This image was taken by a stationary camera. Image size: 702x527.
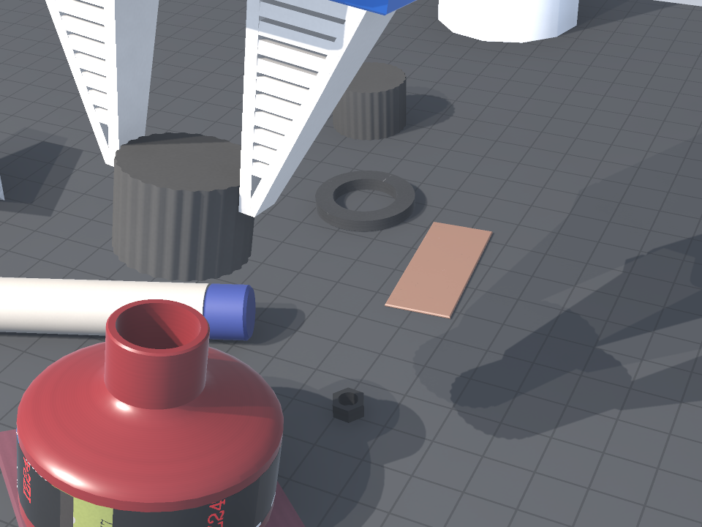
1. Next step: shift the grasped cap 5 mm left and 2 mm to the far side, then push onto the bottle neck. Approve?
Yes. It's already straight, so go ahead.

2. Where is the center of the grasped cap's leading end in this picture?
[182, 246]

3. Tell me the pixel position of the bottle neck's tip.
[158, 325]

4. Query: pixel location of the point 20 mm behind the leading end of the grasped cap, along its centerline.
[186, 172]

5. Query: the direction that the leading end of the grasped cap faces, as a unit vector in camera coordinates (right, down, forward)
[-0.12, 0.87, 0.47]

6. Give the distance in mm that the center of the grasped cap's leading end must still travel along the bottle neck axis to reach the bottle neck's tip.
25 mm

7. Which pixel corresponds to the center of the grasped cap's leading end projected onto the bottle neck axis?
[163, 240]

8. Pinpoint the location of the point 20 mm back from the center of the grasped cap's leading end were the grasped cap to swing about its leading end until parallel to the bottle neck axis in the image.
[187, 172]

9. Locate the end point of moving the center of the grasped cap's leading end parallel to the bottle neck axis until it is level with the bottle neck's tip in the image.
[176, 331]
